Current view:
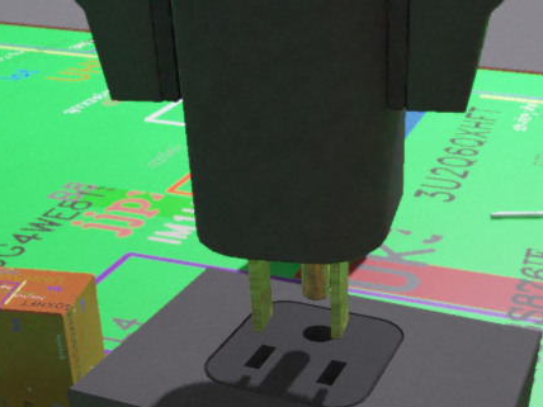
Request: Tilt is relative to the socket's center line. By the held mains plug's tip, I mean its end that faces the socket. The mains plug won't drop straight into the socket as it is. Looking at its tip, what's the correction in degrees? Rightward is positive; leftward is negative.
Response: -3°

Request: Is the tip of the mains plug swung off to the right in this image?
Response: Yes.

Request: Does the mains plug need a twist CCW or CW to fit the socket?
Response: It needs a 9° twist CW.

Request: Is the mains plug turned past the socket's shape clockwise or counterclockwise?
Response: counterclockwise

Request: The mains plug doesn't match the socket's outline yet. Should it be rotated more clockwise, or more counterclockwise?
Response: It should be rotated more clockwise.
